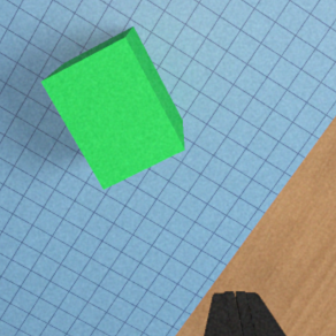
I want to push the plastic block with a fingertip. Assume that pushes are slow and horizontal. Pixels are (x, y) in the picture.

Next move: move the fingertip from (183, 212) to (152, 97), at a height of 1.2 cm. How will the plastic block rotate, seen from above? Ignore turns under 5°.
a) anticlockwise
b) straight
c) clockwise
a
